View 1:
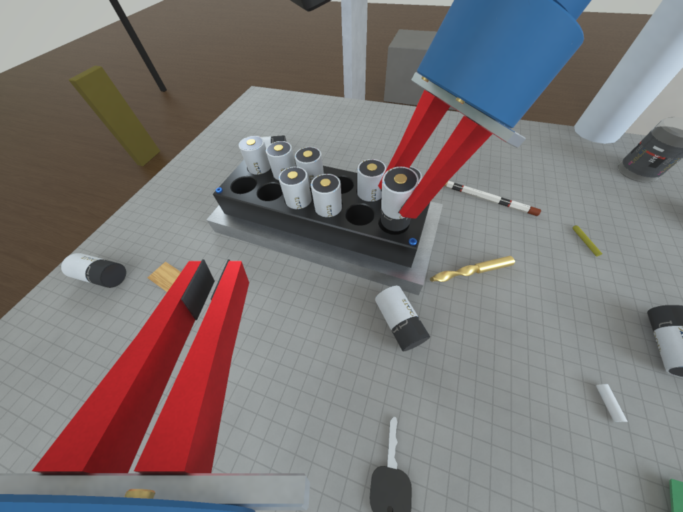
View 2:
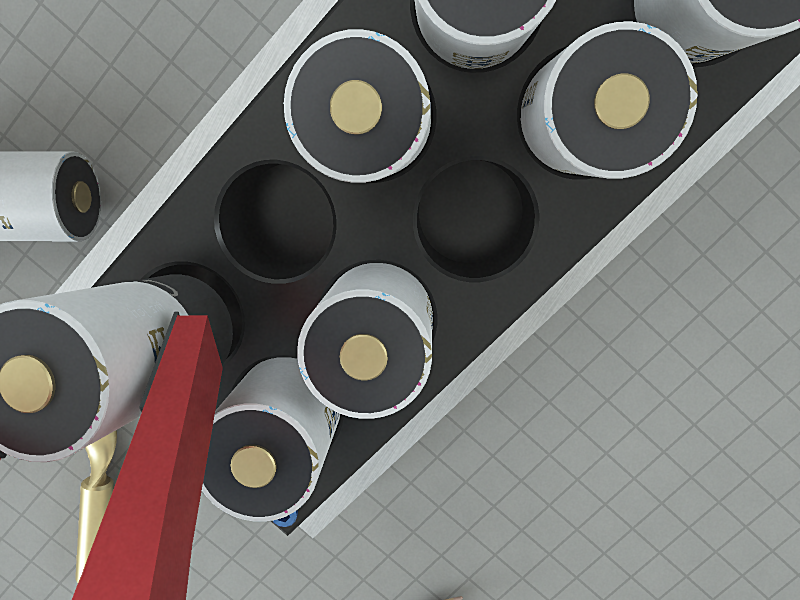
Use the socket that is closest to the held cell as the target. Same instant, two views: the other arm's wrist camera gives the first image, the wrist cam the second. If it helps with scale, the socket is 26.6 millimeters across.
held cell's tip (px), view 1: (395, 219)
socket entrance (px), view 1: (393, 222)
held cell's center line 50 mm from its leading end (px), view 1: (400, 179)
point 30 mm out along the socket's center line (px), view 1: (398, 198)
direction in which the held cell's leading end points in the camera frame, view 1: [0.11, 0.46, 0.88]
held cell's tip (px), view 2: (179, 329)
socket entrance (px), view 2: (186, 320)
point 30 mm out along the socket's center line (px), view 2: (127, 359)
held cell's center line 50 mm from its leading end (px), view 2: (29, 383)
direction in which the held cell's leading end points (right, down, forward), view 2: [0.13, -0.12, 0.98]
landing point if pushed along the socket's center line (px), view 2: (186, 325)
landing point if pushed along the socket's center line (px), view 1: (394, 222)
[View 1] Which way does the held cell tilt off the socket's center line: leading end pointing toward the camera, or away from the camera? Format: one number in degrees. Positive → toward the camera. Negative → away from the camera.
-7
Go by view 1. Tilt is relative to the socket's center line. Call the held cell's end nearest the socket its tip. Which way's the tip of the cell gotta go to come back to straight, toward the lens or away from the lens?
Toward
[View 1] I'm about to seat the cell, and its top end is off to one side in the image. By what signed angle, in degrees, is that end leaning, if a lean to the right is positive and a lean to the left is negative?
-2°
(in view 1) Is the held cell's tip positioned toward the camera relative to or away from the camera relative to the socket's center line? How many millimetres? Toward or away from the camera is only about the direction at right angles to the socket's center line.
away, 1 mm
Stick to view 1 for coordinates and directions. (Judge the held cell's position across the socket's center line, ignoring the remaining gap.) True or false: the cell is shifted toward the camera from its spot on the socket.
False
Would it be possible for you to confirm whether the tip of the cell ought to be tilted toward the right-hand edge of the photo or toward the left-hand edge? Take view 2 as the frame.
It ought to be tilted toward the left-hand edge.
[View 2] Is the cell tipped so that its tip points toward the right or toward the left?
Its tip points toward the right.
